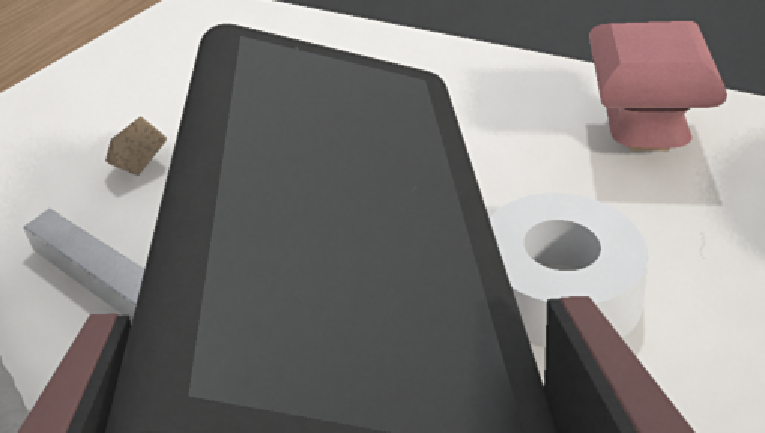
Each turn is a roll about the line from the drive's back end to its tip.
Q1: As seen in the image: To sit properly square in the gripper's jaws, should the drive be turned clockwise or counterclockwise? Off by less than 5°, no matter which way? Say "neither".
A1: counterclockwise
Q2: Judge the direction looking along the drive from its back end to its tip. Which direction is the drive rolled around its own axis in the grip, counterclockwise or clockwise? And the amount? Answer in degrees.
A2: clockwise, 19°
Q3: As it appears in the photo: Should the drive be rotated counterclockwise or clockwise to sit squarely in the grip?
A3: counterclockwise
